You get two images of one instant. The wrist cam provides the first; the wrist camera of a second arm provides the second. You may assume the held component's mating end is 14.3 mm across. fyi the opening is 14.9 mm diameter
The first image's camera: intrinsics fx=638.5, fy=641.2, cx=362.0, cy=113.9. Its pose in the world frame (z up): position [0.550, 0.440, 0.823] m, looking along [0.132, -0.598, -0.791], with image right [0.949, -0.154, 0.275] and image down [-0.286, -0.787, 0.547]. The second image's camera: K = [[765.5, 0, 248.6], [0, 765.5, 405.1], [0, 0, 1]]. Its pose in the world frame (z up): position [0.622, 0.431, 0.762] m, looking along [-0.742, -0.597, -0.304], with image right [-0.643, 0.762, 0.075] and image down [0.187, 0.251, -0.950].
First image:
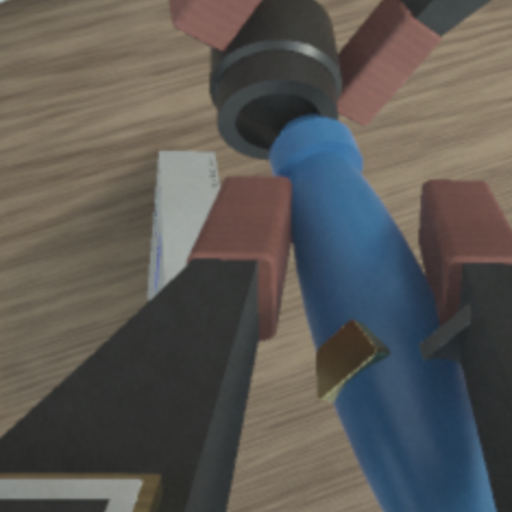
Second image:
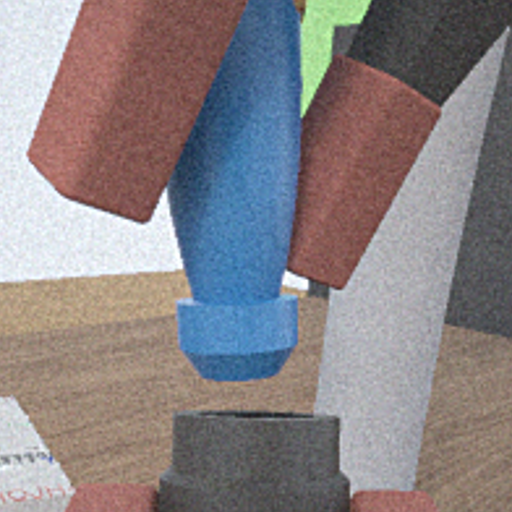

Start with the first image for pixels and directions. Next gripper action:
Swing the held component's rear end 10 degrees left and 5 degrees to the far side, pivoting on its tip. Shift the held component 4.6 mm left and 1.8 mm to the far side. Then push it straight in.
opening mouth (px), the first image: (278, 122)
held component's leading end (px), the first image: (306, 136)
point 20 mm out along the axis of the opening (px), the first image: (284, 219)
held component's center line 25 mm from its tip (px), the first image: (350, 255)
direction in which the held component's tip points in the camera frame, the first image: [-0.31, -0.65, 0.70]
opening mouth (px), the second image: (256, 414)
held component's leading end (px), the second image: (239, 373)
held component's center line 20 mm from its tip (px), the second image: (232, 202)
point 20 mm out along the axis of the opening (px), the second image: (260, 255)
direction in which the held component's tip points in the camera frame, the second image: [0.04, 0.97, 0.23]
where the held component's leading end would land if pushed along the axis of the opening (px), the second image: (238, 416)
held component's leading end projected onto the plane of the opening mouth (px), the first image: (304, 114)
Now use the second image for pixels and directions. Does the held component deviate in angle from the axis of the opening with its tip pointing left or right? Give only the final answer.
right
